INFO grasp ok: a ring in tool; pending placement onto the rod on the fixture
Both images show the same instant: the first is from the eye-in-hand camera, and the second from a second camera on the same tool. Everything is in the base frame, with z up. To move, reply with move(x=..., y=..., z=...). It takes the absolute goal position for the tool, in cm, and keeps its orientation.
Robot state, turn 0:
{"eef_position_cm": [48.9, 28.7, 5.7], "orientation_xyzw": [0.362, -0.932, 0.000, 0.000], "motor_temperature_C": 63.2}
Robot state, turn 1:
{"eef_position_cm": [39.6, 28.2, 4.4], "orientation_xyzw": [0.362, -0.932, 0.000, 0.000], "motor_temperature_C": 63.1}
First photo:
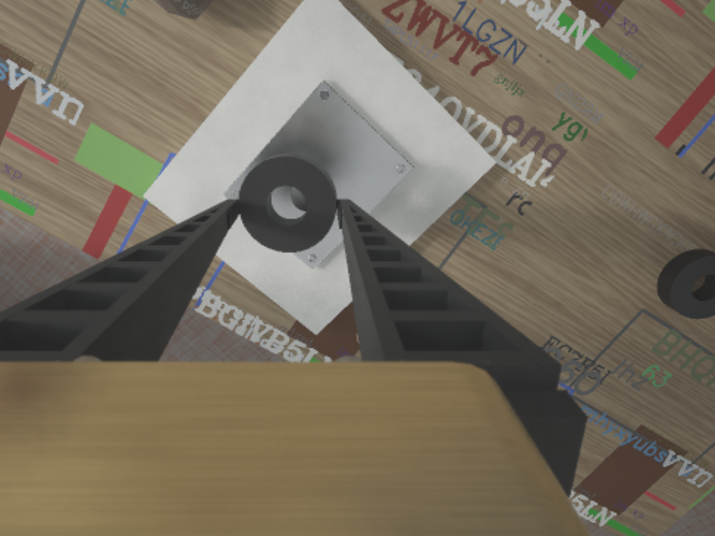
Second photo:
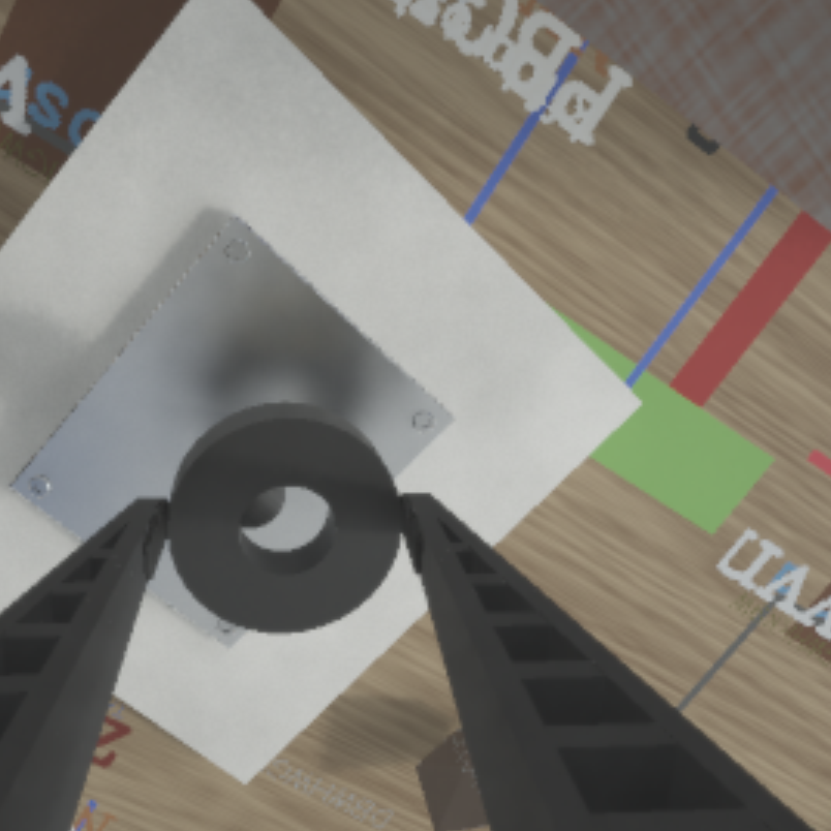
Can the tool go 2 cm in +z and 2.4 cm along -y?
move(x=39.6, y=25.8, z=6.4)

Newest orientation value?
[0.362, -0.932, 0.000, 0.000]

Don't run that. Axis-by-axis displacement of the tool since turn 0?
[-9.3, -0.5, -1.3]
